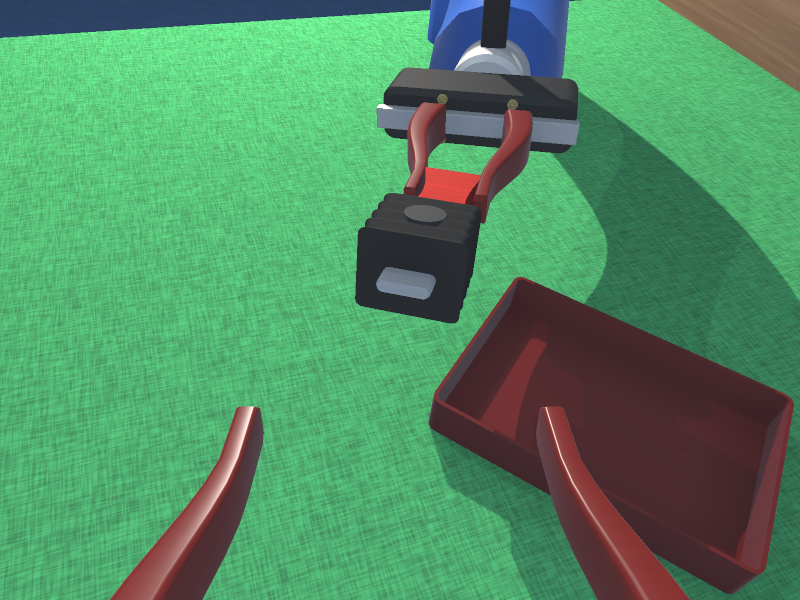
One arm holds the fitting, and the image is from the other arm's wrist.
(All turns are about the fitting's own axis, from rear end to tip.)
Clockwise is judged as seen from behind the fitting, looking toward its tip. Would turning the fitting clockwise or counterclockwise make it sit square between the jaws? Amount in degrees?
3° clockwise
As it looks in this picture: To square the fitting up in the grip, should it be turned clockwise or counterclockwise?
counterclockwise
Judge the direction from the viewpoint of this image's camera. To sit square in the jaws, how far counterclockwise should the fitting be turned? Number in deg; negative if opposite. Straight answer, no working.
3
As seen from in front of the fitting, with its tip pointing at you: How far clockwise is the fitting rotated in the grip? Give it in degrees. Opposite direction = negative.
3
